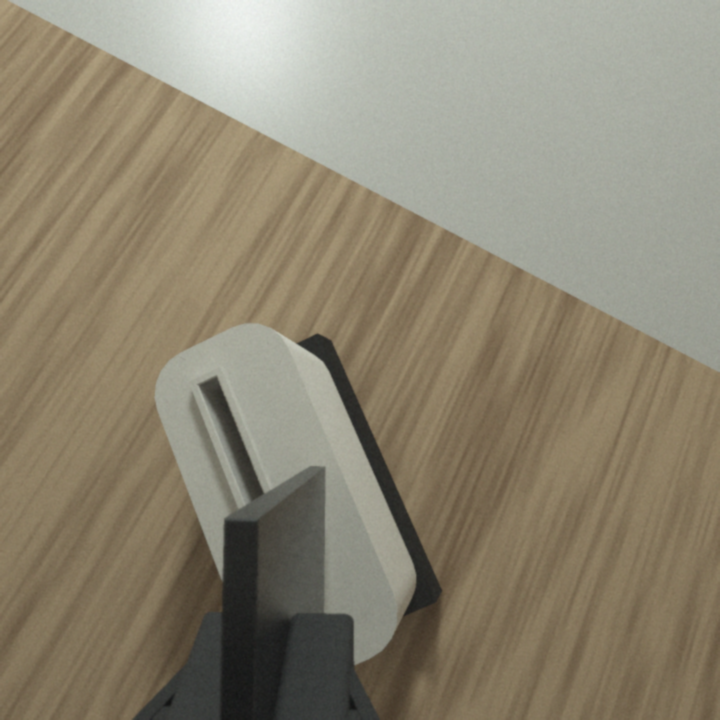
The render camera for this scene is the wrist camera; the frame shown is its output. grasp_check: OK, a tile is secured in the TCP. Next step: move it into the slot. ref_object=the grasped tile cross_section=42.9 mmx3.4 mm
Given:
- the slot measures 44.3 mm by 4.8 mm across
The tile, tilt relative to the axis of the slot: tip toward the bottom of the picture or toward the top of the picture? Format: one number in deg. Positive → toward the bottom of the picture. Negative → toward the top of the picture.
-5
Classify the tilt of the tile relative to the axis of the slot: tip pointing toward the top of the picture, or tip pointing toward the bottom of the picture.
up
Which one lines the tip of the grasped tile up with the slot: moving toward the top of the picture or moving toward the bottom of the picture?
up
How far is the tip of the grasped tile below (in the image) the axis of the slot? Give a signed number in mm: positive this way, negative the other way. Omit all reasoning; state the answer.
+24.6
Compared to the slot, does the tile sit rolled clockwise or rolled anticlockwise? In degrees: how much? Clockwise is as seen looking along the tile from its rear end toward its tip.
25° clockwise
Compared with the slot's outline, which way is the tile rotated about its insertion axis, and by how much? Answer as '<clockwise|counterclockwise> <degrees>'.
clockwise 25
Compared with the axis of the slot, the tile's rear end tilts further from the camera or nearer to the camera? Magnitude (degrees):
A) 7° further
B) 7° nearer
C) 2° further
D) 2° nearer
B
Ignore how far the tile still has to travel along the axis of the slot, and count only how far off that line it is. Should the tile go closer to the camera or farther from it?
Farther
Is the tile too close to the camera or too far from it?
Too close
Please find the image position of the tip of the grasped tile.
[316, 568]
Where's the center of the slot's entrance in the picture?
[242, 470]
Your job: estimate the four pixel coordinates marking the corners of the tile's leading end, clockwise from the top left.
[309, 466], [325, 466], [323, 674], [307, 673]
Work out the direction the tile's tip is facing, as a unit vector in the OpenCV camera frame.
[0.03, 0.09, 1.00]
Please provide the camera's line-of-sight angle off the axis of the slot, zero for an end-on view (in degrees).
19
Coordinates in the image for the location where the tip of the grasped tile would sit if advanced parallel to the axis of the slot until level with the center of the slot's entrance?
[319, 566]
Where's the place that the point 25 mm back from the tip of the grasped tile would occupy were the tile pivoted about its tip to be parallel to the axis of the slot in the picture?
[284, 590]
